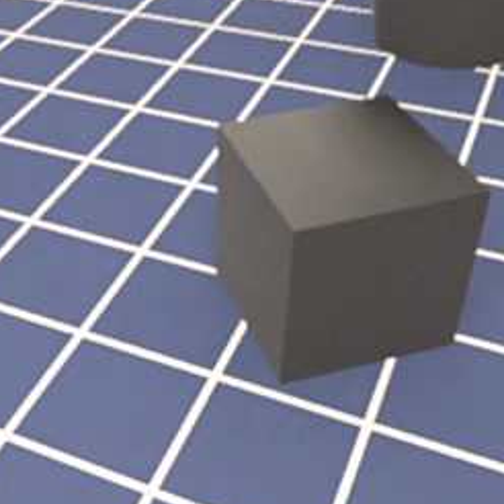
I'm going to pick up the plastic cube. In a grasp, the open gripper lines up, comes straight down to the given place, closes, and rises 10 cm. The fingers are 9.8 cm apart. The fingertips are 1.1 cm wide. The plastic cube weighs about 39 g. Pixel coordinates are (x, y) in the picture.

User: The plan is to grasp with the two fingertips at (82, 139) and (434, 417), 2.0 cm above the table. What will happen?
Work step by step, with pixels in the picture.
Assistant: Way in: clear.
The fingers overlap it by 1.6 cm from their tips.
They meet a corner or a slope.
That's too steep for friction to hold.
Answer: It slips out as the fingers close.
